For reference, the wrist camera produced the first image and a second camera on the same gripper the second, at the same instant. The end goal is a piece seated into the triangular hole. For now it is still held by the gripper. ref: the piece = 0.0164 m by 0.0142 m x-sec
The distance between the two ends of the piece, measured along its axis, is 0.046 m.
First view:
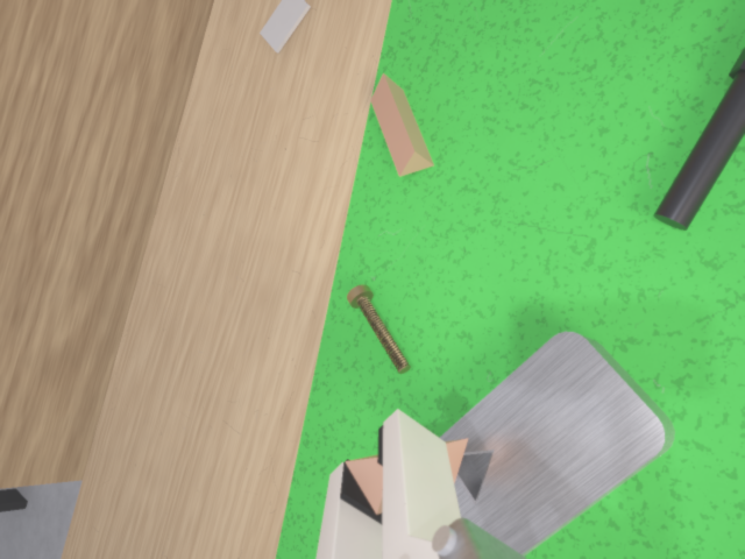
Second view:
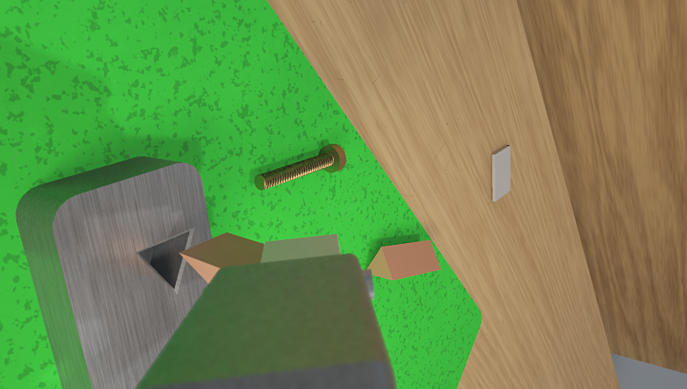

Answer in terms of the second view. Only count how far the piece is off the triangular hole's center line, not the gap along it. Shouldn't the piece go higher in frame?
No
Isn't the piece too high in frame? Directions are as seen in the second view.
Yes
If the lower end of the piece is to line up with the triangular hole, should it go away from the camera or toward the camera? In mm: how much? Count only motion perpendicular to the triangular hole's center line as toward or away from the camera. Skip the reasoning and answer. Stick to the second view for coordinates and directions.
toward, 5.3 mm
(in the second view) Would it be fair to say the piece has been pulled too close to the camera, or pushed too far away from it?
pushed
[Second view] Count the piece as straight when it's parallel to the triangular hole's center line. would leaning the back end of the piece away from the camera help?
yes
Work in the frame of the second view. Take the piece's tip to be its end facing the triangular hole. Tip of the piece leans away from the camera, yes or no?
Yes
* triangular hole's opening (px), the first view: (469, 470)
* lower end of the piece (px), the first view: (448, 455)
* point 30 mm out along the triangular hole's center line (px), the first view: (424, 479)
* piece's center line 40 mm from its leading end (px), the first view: (384, 473)
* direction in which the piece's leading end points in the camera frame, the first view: [0.54, 0.13, 0.83]
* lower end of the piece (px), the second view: (206, 257)
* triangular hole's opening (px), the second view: (170, 258)
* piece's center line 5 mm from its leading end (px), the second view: (216, 261)
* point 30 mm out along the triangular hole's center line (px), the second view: (241, 281)
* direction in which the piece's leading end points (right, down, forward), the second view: [-0.75, -0.15, 0.65]
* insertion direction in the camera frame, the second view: [-0.79, -0.13, 0.61]
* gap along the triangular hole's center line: 8.5 mm
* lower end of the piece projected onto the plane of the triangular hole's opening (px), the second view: (187, 251)
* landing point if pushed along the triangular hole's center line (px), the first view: (460, 454)
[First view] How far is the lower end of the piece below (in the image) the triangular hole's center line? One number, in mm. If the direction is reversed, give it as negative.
-5.7
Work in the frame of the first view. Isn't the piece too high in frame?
Yes
